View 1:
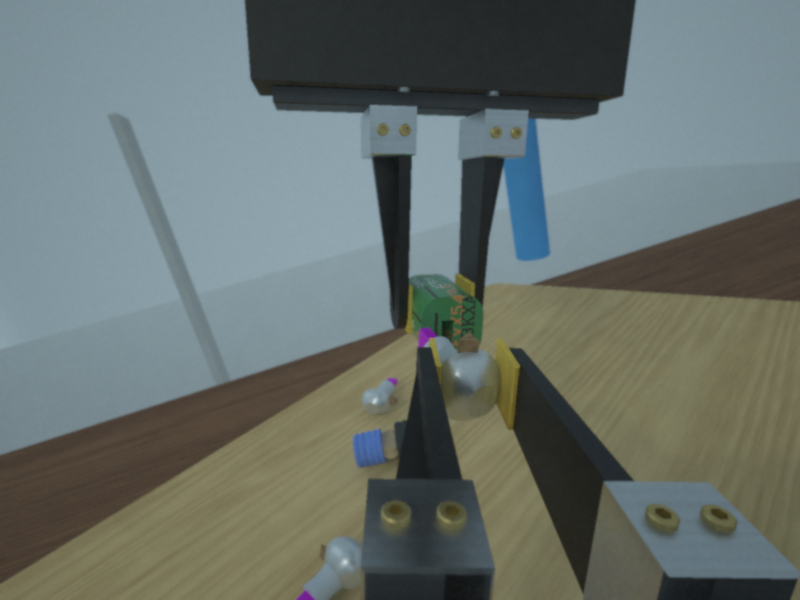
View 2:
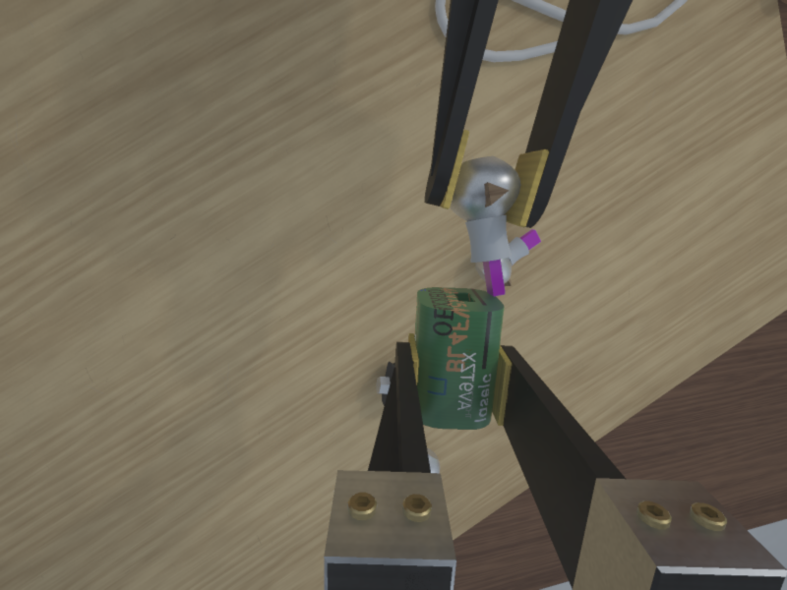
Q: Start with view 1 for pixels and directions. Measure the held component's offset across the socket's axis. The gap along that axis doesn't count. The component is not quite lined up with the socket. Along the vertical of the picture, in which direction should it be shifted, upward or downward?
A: Upward

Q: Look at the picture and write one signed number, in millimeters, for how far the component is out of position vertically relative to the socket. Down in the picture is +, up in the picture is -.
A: +0.9 mm

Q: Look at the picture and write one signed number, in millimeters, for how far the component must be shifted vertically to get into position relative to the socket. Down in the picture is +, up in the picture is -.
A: -0.9 mm

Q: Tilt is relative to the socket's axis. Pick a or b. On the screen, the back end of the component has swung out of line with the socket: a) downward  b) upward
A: a

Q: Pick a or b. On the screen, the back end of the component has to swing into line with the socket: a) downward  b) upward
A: b

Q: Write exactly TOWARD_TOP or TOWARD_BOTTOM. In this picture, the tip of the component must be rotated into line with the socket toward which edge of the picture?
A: TOWARD_BOTTOM

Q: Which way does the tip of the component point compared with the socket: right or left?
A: Left

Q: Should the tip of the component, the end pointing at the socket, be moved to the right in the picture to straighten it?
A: Yes

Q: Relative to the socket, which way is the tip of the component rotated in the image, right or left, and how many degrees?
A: Left, 12 degrees

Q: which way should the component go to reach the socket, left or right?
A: right

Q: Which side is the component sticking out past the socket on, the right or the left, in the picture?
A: left

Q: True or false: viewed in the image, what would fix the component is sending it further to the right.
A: True
